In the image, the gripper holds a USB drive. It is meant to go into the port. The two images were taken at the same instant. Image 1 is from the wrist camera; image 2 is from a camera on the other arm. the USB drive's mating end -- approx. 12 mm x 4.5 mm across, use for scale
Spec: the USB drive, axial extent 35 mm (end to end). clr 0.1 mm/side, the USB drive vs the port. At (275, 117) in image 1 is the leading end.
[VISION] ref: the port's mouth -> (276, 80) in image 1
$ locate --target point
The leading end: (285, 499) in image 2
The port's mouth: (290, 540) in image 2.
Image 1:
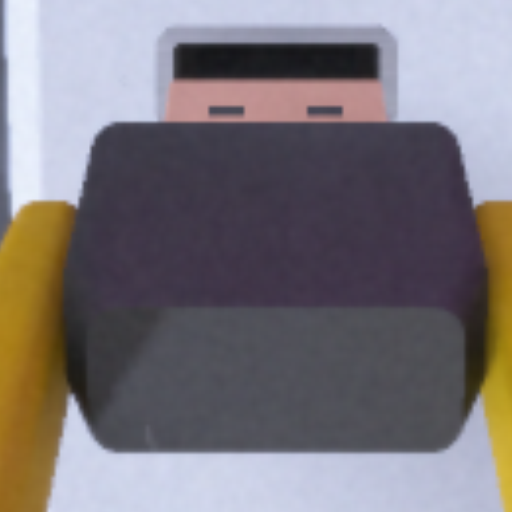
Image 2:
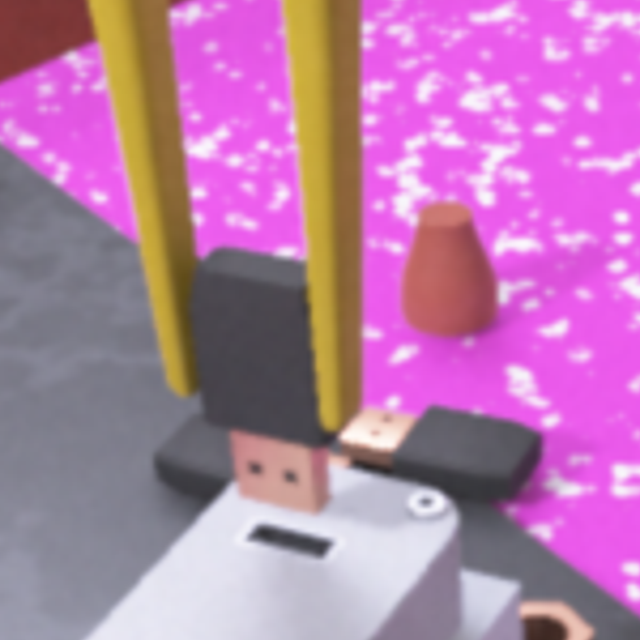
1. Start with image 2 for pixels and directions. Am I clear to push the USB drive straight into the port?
Yes. It's lined up and straight, so push it straight in.
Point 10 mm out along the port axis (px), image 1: (276, 135)
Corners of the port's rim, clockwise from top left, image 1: (173, 42), (380, 42), (379, 118), (174, 118)
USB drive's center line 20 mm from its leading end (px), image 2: (271, 370)
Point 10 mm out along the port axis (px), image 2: (283, 479)
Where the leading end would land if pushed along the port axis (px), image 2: (289, 540)
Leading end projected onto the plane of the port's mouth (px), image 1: (275, 81)
